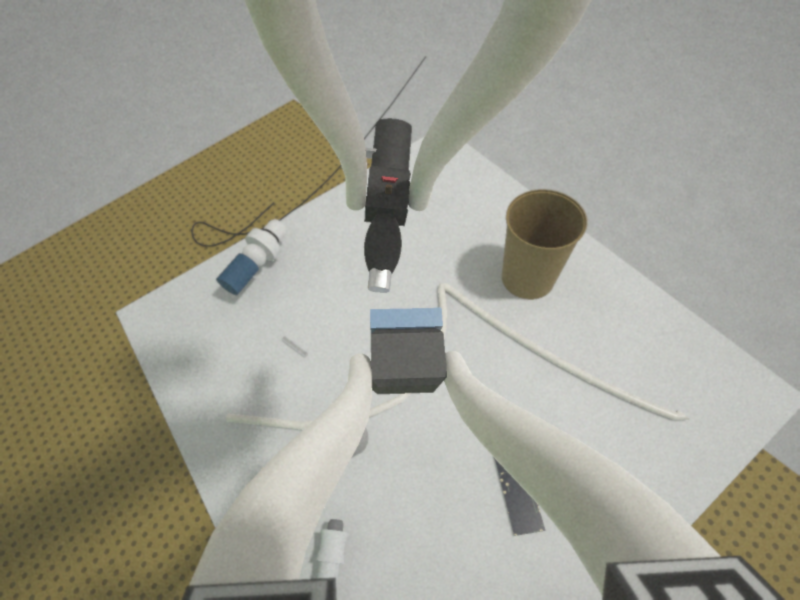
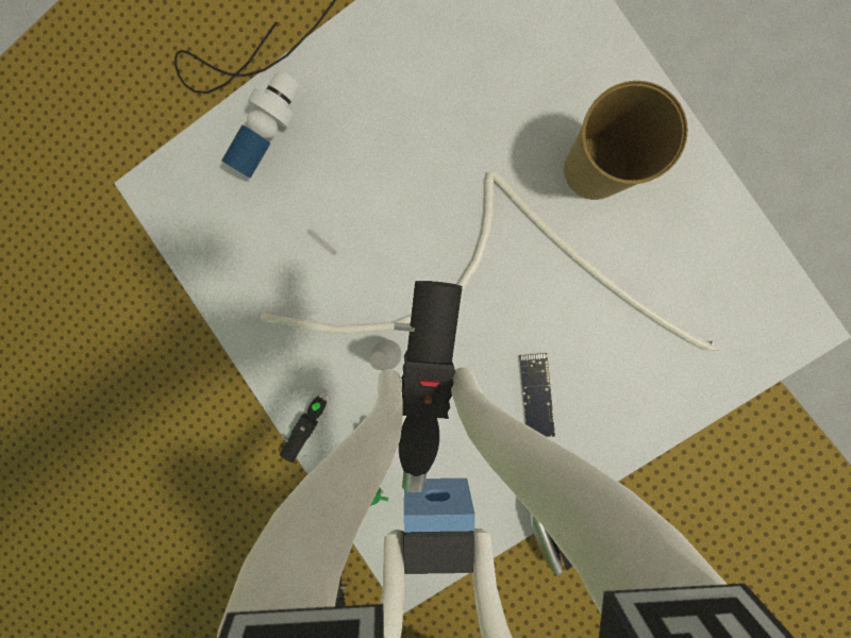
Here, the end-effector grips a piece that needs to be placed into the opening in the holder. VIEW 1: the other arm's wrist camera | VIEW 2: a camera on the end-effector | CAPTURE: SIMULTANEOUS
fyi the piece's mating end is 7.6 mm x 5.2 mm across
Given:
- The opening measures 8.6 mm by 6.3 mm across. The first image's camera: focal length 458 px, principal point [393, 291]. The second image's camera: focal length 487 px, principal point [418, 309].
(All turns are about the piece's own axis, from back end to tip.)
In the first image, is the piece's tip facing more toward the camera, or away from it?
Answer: Toward
